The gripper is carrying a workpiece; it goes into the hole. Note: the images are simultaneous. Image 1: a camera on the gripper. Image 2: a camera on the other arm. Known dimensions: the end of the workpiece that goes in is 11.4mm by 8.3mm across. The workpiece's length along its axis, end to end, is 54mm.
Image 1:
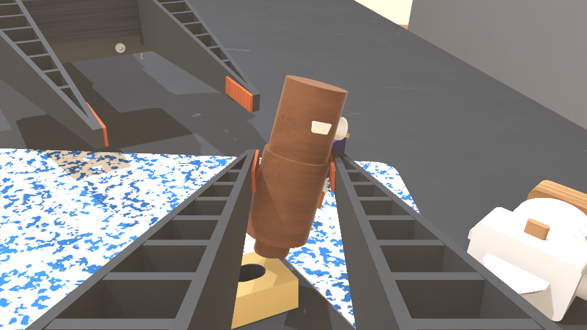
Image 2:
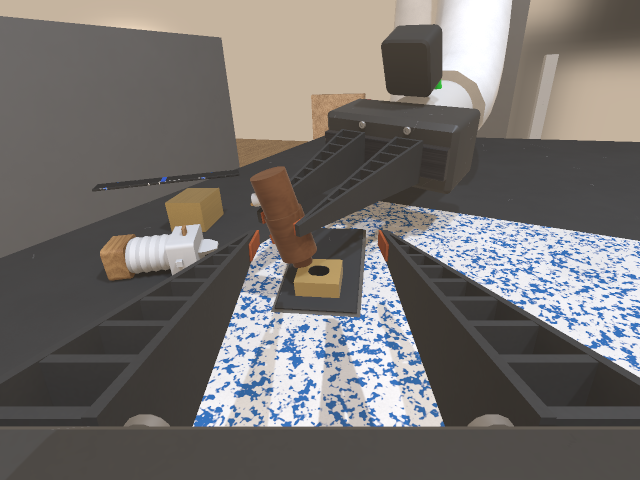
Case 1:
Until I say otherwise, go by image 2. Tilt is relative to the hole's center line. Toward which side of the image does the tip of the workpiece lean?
Right
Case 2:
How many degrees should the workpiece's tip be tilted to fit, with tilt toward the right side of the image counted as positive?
-13°
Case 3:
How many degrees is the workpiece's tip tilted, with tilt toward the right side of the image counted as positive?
13°
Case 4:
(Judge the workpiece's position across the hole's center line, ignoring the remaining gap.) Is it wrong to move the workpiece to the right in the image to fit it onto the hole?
No
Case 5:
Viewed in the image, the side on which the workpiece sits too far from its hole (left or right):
Left
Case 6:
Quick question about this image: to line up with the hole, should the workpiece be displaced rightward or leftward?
It should be displaced rightward.
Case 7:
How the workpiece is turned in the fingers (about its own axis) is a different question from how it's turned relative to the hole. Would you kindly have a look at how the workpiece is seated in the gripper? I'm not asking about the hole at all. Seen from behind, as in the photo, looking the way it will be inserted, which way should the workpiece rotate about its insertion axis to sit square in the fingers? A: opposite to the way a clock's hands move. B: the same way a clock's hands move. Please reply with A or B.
B
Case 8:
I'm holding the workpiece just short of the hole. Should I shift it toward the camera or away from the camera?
I should shift it toward the camera.
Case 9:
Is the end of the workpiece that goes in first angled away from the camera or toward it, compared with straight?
toward
